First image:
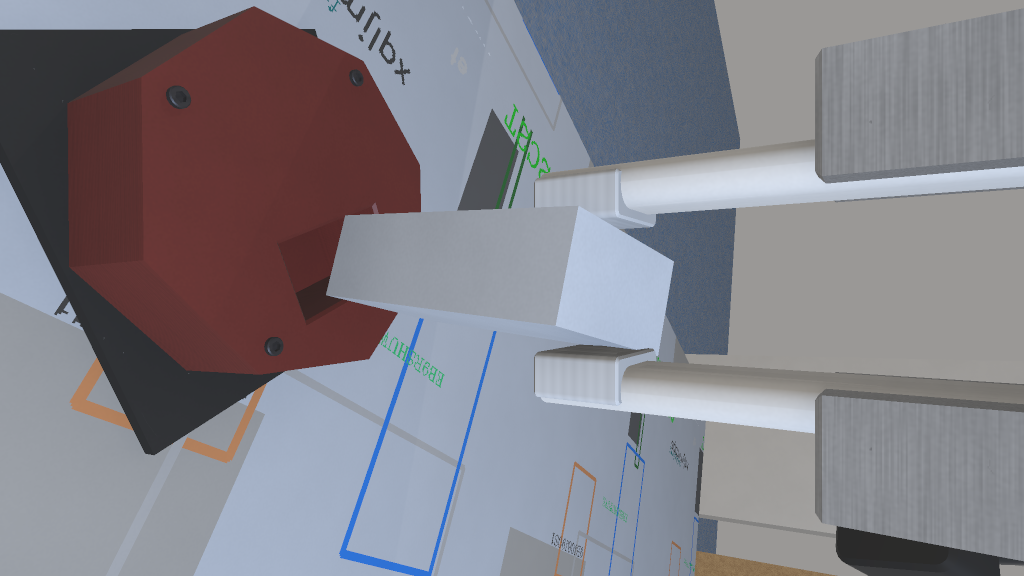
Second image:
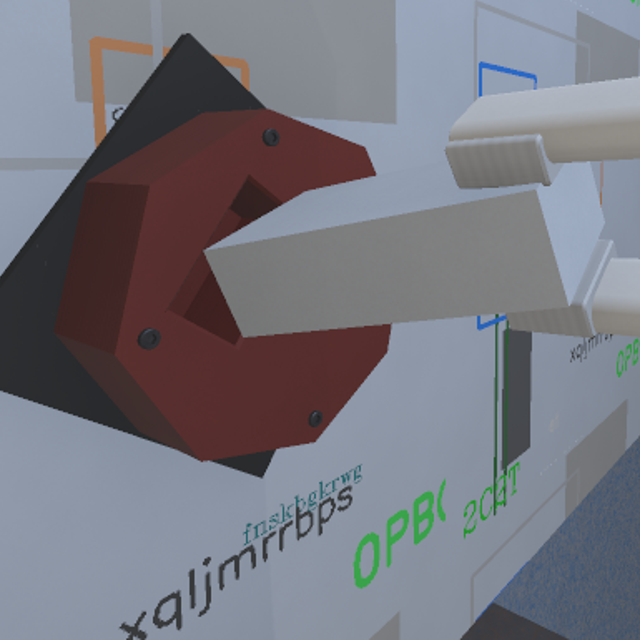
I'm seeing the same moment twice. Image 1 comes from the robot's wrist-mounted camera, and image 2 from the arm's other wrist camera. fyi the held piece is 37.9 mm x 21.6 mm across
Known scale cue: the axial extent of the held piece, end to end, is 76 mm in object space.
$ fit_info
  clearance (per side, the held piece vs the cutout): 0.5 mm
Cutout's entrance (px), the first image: (343, 259)
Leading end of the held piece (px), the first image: (393, 272)
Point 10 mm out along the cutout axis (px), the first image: (368, 257)
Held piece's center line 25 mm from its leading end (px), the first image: (452, 276)
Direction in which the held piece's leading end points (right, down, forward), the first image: [-0.75, -0.07, 0.66]
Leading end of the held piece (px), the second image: (277, 257)
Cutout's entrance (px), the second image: (243, 262)
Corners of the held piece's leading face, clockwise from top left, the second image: (203, 250), (305, 191), (334, 263), (243, 337)
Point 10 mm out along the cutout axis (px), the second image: (267, 266)
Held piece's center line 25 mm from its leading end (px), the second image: (359, 244)
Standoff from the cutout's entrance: 18.3 mm
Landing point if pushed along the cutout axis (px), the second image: (231, 251)
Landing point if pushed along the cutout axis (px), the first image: (346, 275)
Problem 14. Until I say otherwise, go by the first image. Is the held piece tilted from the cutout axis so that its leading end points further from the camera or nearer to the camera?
Further
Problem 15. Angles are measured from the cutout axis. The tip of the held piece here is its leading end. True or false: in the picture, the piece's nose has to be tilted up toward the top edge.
False
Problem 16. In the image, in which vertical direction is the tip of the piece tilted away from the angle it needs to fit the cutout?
Up
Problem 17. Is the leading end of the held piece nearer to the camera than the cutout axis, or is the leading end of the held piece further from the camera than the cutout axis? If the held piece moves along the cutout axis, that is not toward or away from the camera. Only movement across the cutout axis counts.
Further
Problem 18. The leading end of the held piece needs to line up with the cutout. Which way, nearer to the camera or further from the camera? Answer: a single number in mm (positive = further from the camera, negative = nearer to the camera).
-0.7
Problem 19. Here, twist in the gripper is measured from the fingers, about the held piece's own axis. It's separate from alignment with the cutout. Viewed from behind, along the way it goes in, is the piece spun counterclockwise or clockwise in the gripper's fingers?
clockwise
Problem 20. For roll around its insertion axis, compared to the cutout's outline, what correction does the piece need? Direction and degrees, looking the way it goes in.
Counterclockwise 35°
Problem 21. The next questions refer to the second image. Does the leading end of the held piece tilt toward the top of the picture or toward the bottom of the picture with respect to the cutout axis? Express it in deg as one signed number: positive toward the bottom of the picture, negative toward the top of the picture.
14
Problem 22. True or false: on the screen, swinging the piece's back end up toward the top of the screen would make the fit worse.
True
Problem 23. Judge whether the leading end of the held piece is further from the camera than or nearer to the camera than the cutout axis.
Nearer
